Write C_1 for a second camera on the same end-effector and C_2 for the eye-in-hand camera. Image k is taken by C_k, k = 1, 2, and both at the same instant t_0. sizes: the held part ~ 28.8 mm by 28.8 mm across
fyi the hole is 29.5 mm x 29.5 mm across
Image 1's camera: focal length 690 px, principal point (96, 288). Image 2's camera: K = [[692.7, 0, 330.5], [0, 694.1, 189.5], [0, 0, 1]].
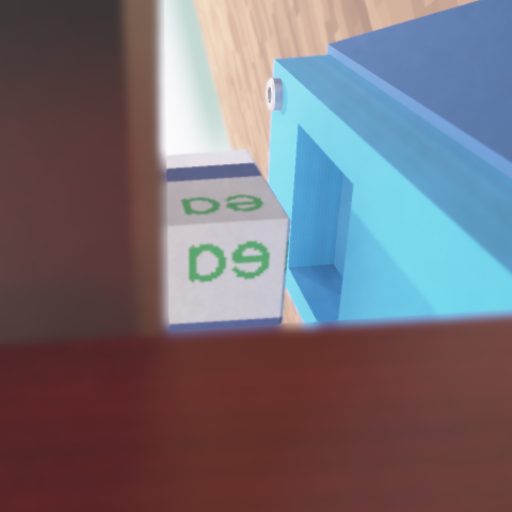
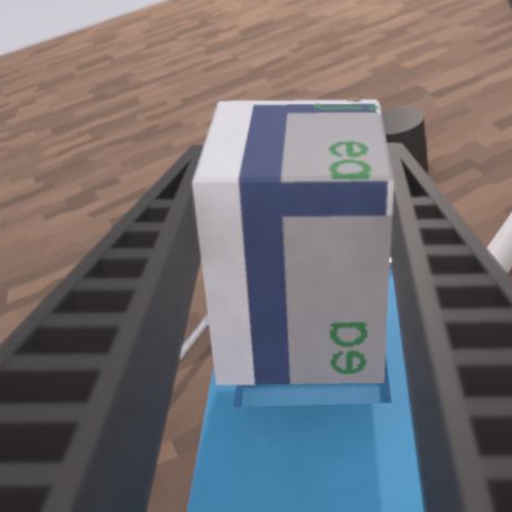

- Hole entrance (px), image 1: (315, 233)
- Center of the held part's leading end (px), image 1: (262, 261)
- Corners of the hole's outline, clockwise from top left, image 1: (298, 123), (353, 184), (334, 353), (288, 267)
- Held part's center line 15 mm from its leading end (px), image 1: (172, 267)
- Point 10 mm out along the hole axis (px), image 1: (256, 237)
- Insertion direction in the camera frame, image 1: [1.00, -0.08, -0.03]
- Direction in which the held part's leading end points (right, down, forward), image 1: [1.00, -0.06, -0.02]
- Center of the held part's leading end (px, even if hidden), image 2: (302, 329)
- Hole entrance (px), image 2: (313, 349)
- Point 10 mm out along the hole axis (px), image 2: (311, 311)
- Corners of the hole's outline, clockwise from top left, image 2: (247, 304), (379, 301), (391, 403), (233, 406)
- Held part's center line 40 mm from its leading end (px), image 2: (296, 139)
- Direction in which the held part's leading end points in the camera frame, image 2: [0.00, 0.86, 0.50]
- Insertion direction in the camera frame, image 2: [0.02, 0.86, 0.50]
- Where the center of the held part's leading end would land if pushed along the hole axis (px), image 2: (304, 368)
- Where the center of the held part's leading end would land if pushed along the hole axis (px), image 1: (323, 256)

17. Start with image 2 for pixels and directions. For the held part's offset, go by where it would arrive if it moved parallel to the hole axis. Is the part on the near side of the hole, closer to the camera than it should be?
Yes

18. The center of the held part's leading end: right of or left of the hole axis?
Left

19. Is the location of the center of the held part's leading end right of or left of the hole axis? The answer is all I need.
Left

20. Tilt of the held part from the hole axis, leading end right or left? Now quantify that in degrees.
Left, 1°
